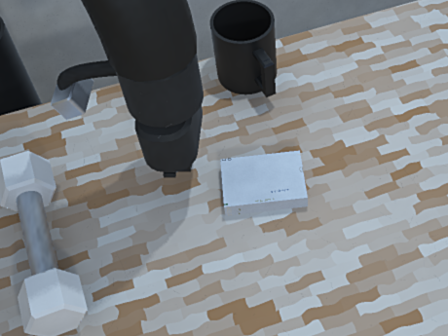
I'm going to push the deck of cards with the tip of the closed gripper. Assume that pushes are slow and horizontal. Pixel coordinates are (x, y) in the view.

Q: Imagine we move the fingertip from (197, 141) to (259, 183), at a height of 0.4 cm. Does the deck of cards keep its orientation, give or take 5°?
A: No.
